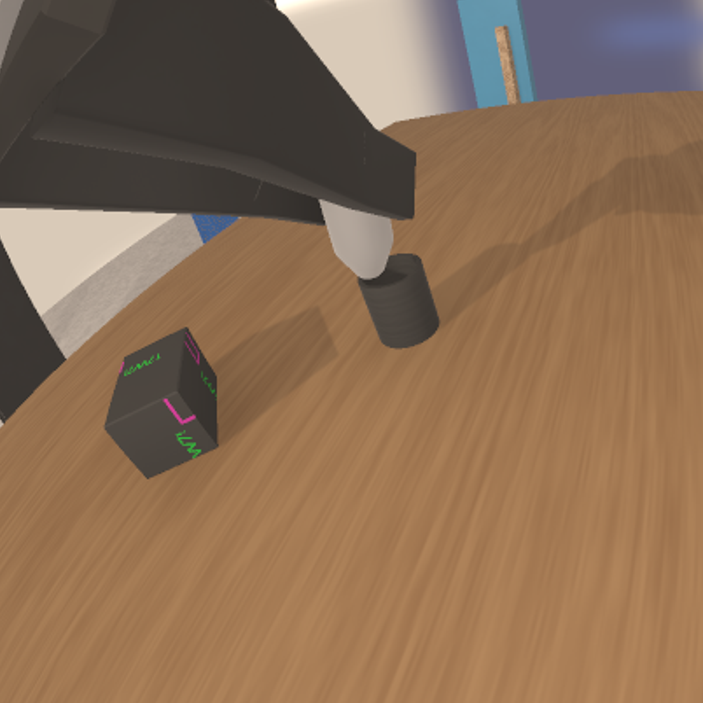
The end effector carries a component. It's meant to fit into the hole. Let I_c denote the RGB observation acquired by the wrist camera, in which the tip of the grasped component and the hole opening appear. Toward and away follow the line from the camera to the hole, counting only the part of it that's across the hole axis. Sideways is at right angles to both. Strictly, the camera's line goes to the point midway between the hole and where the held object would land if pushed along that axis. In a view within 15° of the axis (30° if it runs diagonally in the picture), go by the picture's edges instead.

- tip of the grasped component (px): (369, 267)
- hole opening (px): (389, 270)
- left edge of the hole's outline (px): (361, 279)
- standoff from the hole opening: 8.0 mm
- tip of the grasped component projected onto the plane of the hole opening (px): (377, 287)

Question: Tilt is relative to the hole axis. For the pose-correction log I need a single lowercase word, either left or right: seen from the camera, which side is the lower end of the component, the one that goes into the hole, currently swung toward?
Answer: left

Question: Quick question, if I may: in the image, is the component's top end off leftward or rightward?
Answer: It is off 4° rightward.

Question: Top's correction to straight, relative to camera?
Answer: 19° away from the camera.

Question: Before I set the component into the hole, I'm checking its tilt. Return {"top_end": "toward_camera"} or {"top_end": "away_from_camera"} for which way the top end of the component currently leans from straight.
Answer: {"top_end": "toward_camera"}

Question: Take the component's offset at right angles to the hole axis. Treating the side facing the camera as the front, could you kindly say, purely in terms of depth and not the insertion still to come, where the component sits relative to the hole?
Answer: In front of it

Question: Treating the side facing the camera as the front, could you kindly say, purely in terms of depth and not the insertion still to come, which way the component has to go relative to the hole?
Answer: Toward the back

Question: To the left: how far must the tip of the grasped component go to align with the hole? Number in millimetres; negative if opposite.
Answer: -6.2

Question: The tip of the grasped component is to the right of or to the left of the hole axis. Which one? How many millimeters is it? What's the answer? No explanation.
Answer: left, 6.2 mm
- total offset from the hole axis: 11.8 mm
